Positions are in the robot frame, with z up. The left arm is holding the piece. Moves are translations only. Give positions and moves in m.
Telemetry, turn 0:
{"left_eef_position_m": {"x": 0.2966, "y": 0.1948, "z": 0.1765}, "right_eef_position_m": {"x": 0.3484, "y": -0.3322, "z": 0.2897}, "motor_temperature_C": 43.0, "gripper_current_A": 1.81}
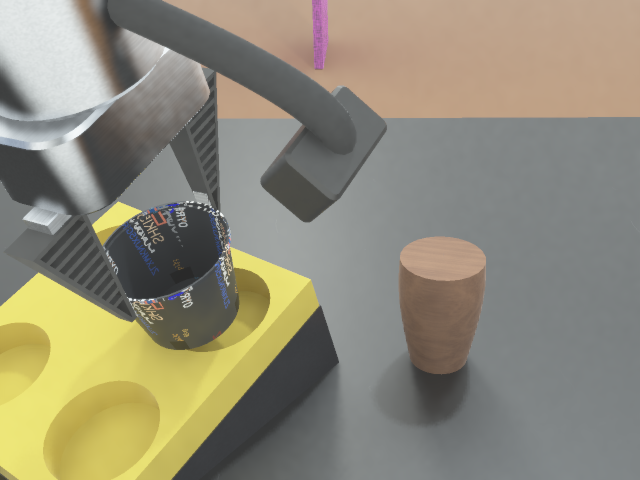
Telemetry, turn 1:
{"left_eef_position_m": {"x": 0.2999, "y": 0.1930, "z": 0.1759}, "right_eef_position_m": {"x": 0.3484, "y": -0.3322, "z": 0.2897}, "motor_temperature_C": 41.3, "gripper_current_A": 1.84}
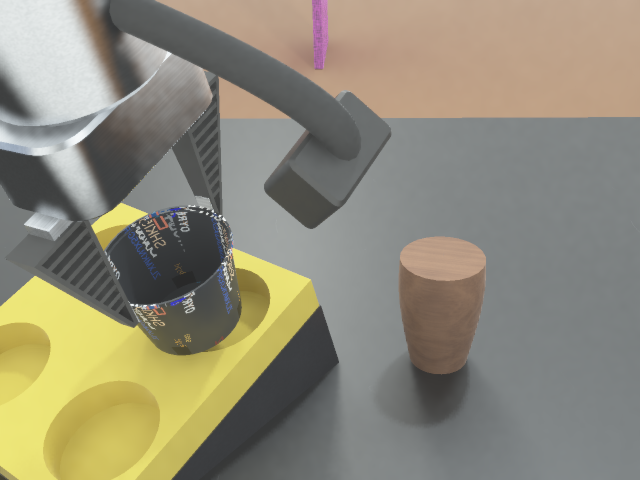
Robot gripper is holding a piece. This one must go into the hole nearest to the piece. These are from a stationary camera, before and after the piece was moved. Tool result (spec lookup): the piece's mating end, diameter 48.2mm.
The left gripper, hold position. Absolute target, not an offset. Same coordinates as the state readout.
{"x": 0.2999, "y": 0.1930, "z": 0.1759}

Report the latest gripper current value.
1.84 A
